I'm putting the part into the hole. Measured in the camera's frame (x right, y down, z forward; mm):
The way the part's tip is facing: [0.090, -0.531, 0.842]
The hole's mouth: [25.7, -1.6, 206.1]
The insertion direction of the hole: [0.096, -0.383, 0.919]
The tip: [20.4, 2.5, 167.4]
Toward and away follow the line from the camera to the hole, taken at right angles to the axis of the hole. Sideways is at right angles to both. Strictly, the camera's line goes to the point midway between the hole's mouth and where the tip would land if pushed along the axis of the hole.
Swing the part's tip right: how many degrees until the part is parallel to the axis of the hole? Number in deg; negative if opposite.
-0.6
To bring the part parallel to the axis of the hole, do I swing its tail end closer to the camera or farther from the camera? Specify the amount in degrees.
Closer, 9.5 degrees
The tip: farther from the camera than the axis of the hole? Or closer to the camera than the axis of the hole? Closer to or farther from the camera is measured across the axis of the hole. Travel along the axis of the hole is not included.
Closer
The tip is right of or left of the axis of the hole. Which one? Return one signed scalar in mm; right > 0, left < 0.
-0.7
